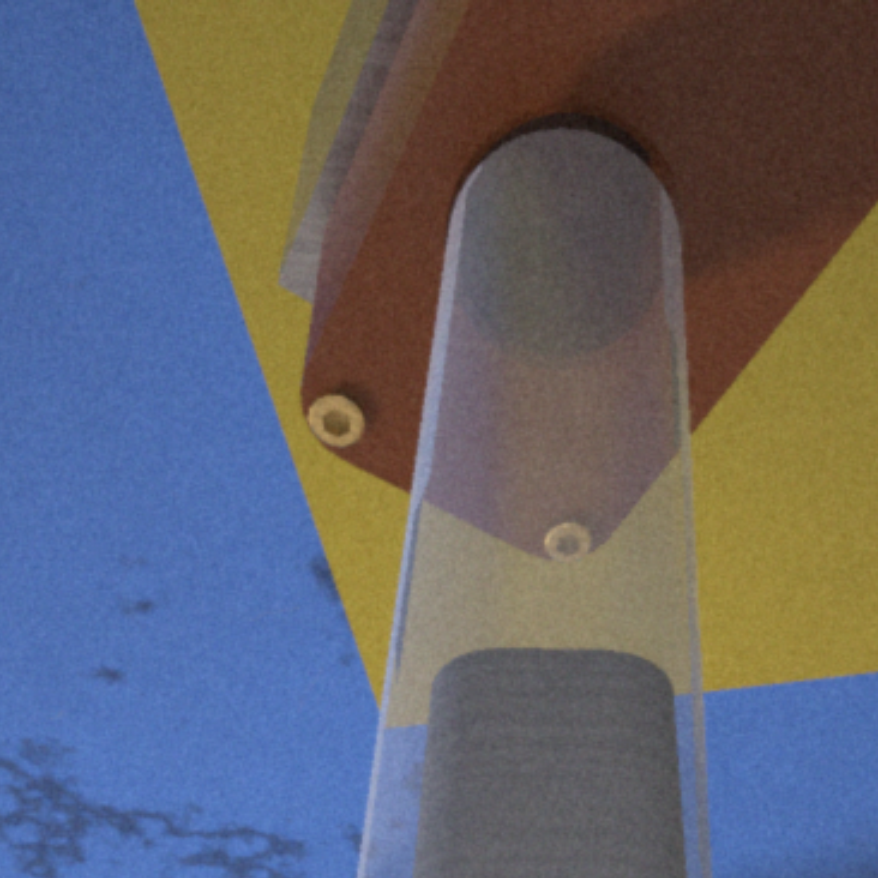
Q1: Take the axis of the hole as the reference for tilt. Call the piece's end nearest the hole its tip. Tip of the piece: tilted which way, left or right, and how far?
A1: 7° to the right

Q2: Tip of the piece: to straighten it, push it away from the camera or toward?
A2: Away

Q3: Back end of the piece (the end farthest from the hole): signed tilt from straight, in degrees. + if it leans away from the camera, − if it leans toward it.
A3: 6°

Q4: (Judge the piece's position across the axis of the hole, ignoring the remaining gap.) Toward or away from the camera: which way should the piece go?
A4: Away from the camera

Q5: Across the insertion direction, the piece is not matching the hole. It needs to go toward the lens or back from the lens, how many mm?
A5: Back from the lens, 3.2 mm.
